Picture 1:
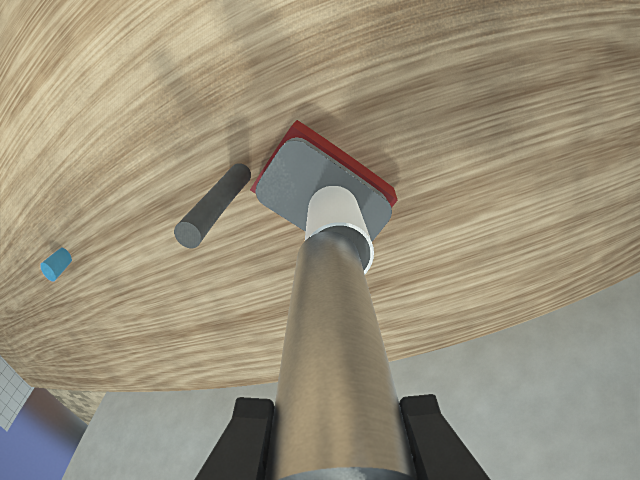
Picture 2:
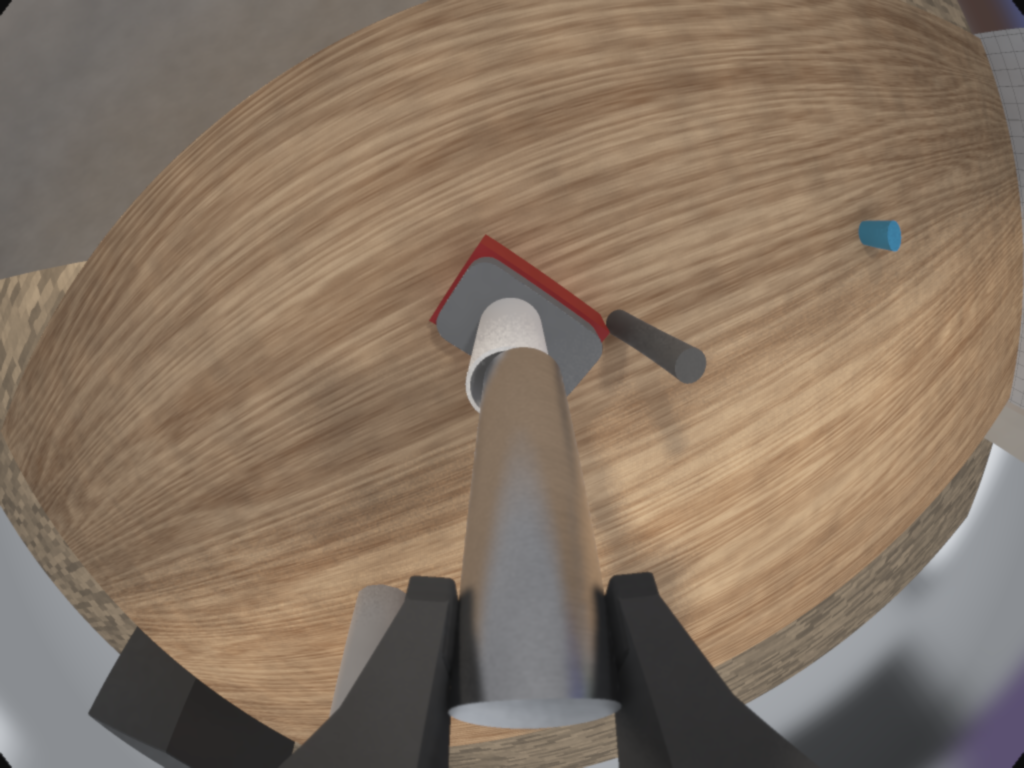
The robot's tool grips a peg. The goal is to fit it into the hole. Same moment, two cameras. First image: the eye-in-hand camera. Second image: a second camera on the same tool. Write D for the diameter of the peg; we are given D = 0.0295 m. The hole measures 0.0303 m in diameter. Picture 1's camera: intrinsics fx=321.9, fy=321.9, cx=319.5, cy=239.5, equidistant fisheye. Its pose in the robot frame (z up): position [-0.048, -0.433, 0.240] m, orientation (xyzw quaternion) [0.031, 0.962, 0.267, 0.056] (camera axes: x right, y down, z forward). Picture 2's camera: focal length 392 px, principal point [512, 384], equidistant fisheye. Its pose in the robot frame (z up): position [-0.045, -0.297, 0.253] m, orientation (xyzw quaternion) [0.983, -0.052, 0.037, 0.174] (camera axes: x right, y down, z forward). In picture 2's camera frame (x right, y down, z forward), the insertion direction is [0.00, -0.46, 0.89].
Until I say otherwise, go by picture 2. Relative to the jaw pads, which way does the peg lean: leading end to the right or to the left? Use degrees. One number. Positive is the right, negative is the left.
0
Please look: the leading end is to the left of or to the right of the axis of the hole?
Right
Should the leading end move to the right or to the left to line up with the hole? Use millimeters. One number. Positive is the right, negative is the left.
-5.1
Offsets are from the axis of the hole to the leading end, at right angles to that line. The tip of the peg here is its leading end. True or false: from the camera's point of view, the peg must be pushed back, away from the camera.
True
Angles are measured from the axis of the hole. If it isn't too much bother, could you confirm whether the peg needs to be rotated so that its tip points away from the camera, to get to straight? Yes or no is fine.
Yes
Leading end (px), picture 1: [328, 260]
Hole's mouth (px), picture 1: [338, 255]
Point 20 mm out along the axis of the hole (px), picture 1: [341, 276]
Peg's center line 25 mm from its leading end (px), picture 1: [329, 286]
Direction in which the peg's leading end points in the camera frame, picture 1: [0.00, -0.35, 0.94]
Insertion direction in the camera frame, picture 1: [0.00, -0.40, 0.92]
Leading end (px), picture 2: [523, 382]
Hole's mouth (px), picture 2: [509, 387]
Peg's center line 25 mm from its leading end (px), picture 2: [524, 422]
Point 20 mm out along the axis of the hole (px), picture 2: [509, 415]
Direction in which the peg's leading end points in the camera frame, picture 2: [0.00, -0.51, 0.86]
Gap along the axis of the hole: 1.0 mm
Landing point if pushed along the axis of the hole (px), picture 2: [523, 381]
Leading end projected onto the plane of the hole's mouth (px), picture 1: [328, 260]
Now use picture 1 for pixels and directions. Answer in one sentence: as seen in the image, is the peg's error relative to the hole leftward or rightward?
Its error is leftward.
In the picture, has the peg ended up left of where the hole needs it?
Yes
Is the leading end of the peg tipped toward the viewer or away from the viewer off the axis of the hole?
Away
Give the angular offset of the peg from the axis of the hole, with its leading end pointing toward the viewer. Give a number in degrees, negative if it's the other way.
-3
